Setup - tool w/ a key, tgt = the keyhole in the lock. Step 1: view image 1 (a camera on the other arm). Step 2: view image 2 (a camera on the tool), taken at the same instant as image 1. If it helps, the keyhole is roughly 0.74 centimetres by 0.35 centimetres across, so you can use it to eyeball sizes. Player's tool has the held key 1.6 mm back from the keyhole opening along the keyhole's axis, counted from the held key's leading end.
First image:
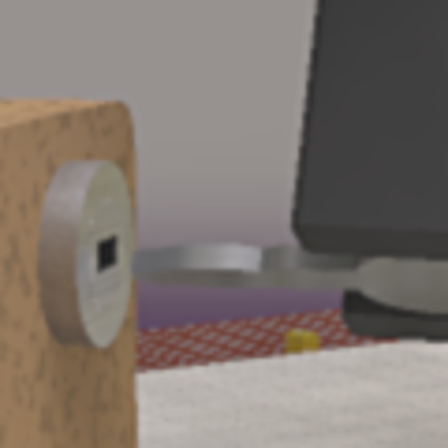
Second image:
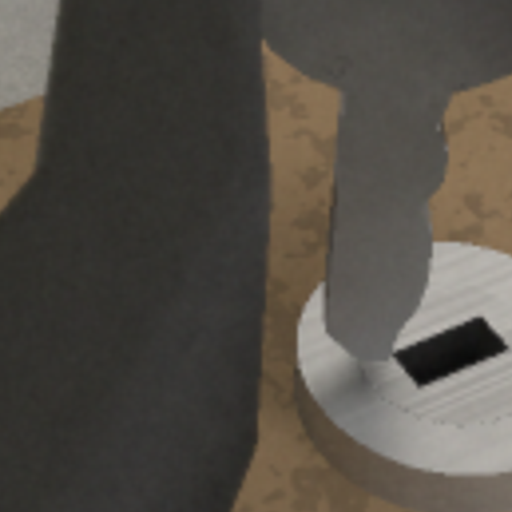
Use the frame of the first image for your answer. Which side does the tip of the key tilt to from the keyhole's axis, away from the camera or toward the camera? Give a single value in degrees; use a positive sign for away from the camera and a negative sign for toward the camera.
-1
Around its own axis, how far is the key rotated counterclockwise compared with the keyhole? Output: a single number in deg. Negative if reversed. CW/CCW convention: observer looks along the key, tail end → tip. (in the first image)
-28
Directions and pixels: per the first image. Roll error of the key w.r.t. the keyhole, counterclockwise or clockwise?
Clockwise
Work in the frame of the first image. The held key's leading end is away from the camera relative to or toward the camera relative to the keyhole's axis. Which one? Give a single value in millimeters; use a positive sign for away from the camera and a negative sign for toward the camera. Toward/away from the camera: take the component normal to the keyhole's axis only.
5.5
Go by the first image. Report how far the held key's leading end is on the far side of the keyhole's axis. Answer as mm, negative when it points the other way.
5.5
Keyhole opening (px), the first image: [106, 253]
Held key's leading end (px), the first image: [134, 264]
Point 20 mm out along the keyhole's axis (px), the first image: [282, 261]
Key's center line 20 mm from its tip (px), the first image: [308, 266]
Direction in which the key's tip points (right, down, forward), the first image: [-0.93, 0.02, 0.35]
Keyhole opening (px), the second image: [450, 351]
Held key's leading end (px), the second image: [371, 345]
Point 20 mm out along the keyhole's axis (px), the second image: [481, 138]
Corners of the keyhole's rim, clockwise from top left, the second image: [390, 353], [480, 315], [511, 349], [419, 389]
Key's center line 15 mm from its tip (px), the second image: [388, 193]
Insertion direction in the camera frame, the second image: [0.05, 0.76, 0.65]
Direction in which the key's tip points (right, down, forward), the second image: [0.05, 0.74, 0.67]
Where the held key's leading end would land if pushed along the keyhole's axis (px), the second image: [370, 361]
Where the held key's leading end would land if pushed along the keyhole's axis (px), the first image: [120, 263]
